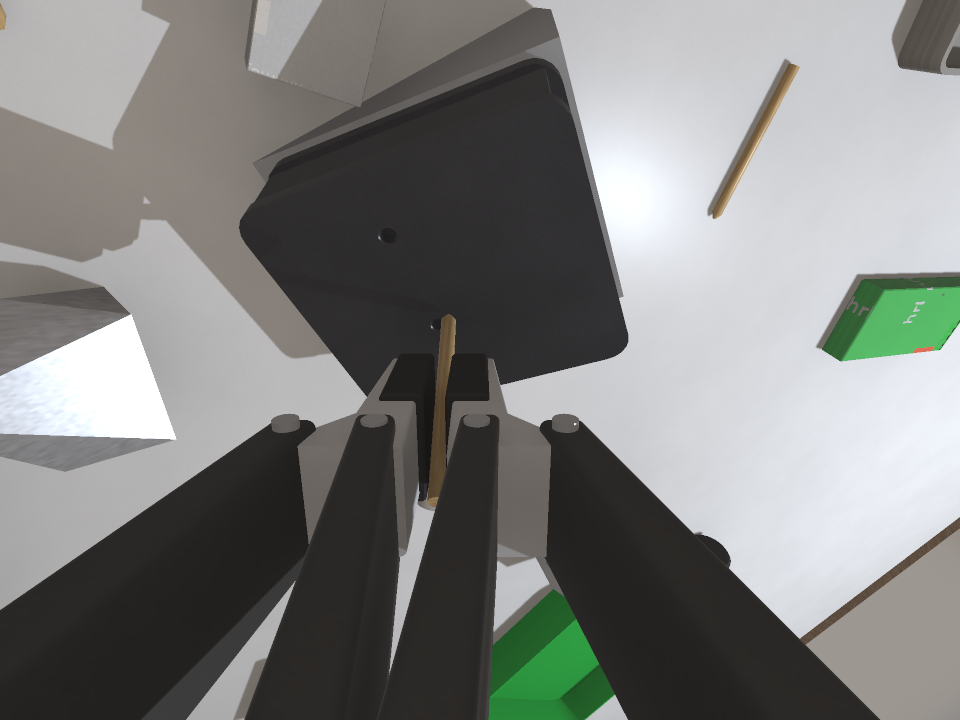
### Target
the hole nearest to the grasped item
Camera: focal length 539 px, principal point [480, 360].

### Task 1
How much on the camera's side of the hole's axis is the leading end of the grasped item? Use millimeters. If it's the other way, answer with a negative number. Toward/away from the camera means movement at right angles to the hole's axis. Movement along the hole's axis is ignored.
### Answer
+6

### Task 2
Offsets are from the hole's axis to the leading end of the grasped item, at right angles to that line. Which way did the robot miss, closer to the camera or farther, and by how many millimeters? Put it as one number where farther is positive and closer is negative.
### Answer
-6 mm

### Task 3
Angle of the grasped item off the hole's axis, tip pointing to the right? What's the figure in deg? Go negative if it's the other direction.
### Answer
-1

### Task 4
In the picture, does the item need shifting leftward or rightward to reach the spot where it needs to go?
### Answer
It needs shifting leftward.

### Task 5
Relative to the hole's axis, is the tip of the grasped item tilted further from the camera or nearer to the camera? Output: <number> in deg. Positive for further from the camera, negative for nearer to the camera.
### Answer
0

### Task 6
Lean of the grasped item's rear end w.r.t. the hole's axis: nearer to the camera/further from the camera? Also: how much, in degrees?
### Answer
0°
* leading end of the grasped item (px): [448, 315]
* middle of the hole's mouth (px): [439, 324]
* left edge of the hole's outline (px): [431, 324]
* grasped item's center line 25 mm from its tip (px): [445, 376]
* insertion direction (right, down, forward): [0.02, -0.70, 0.71]
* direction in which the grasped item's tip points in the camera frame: [0.00, -0.71, 0.71]
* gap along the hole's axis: 2 mm
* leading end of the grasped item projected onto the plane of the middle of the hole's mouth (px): [449, 311]
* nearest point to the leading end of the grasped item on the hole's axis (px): [438, 328]
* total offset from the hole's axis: 6 mm
